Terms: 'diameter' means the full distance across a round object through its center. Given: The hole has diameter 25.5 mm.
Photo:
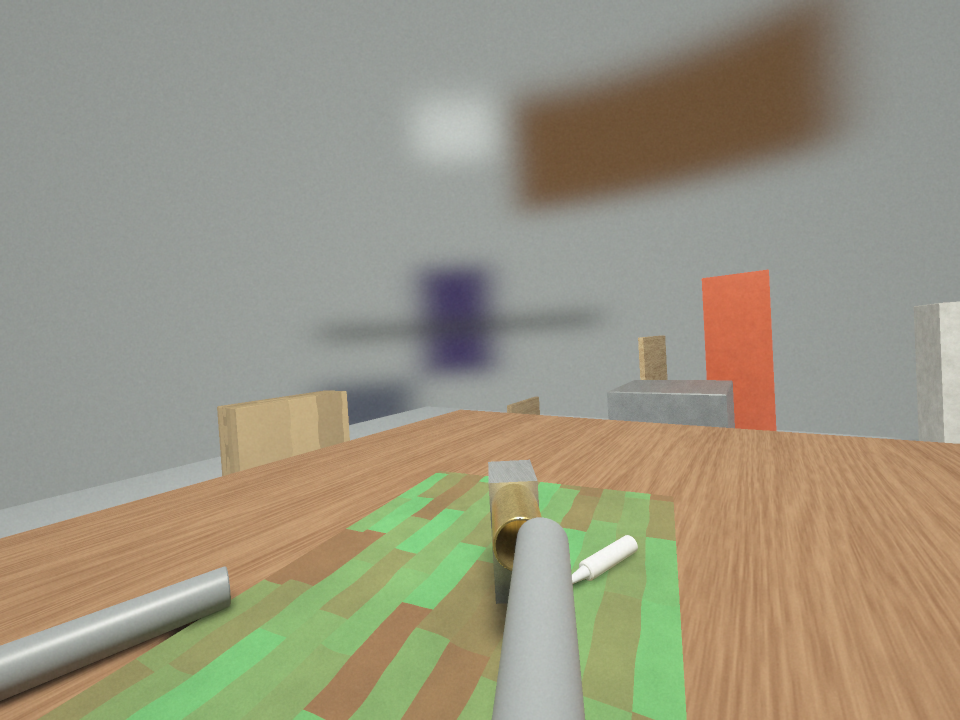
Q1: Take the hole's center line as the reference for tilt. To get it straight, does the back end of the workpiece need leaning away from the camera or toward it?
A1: Toward the camera

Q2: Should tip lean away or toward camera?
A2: away

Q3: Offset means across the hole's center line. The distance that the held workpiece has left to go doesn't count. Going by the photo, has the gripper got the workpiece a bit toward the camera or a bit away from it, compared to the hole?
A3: A bit toward the camera, 3 mm.

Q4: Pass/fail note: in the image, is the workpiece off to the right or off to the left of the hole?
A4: Off to the right

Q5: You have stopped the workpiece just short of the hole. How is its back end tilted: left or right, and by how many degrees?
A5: Left, 10°

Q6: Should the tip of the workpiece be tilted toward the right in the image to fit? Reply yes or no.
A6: no
